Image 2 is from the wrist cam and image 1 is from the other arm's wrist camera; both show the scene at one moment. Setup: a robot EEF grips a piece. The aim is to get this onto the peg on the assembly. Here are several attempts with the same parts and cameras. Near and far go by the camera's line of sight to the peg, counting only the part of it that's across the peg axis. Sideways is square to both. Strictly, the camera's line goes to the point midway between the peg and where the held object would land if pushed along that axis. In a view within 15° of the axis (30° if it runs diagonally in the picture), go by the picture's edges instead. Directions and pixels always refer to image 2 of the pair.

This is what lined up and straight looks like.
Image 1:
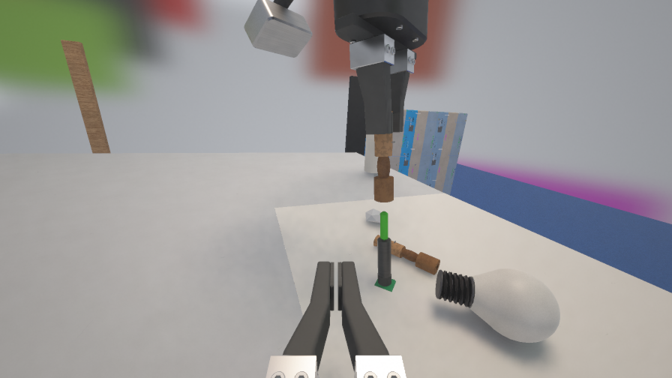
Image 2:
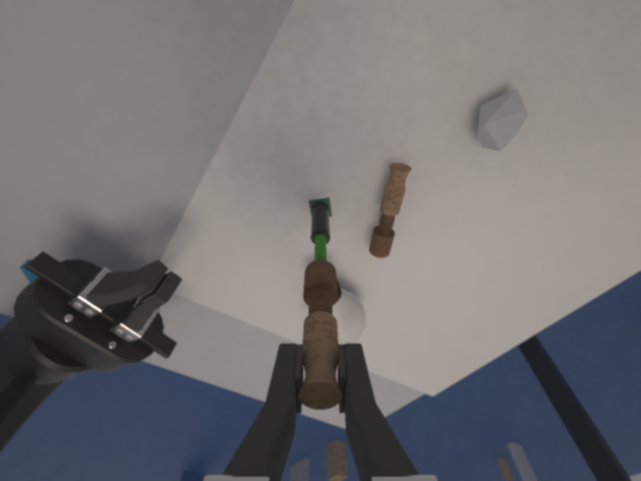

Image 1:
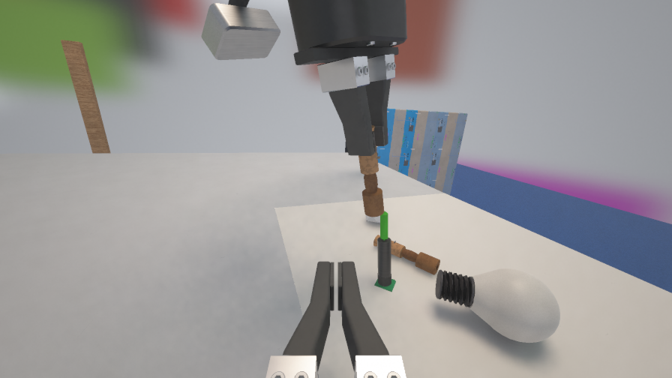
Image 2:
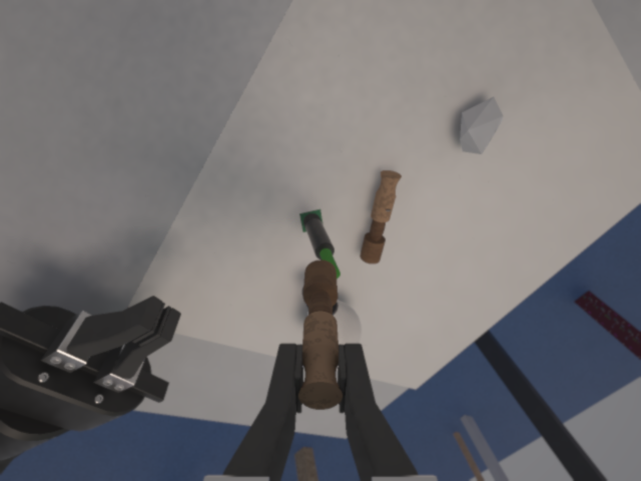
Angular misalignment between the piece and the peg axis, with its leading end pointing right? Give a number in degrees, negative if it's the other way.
11

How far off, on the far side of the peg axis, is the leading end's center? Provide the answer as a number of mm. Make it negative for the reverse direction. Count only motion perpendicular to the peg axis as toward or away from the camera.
-8.0
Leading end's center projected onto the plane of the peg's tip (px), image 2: (319, 270)

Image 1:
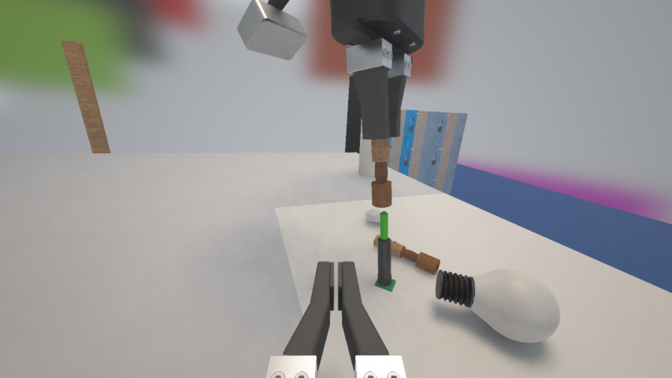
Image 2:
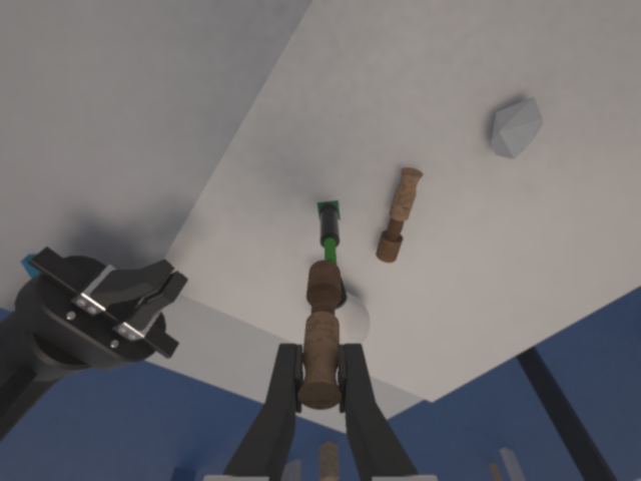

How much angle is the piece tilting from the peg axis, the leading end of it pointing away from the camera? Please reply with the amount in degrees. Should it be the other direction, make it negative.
0

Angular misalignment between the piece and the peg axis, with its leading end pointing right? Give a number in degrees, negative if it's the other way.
1

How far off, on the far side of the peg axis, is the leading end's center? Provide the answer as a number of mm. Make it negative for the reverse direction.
-0.6
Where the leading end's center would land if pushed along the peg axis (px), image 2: (324, 264)

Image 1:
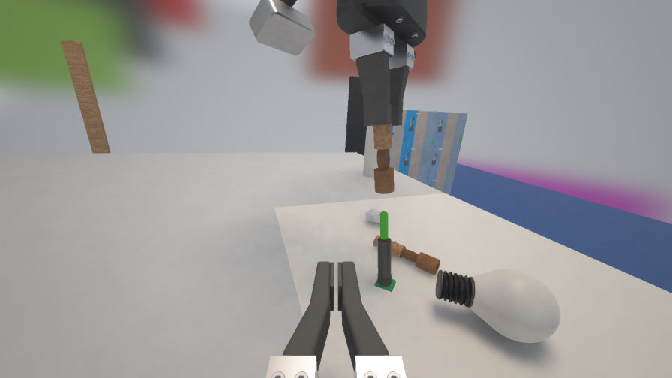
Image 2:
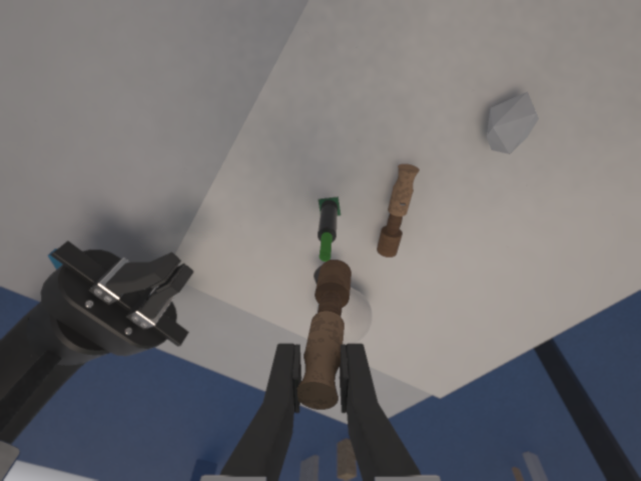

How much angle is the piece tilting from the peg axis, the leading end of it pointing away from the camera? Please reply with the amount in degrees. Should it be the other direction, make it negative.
0

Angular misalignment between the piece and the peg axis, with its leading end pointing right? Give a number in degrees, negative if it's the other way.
4

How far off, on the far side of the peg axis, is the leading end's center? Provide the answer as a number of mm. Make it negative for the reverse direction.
-2.9
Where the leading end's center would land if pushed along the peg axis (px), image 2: (336, 254)

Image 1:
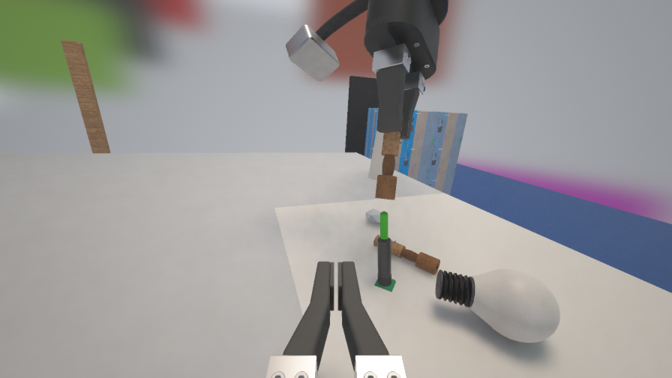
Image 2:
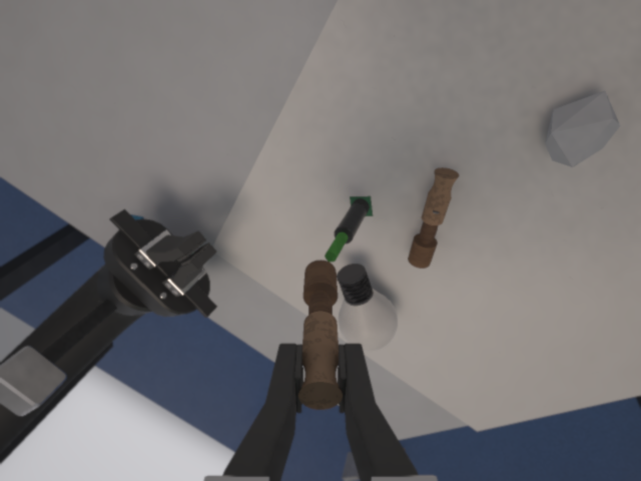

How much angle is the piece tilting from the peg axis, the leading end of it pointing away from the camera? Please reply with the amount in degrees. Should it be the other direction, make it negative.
10

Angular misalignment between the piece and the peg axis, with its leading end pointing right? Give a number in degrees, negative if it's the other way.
-17

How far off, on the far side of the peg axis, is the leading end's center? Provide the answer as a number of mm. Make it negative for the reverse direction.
1.7
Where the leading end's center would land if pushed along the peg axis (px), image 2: (328, 260)
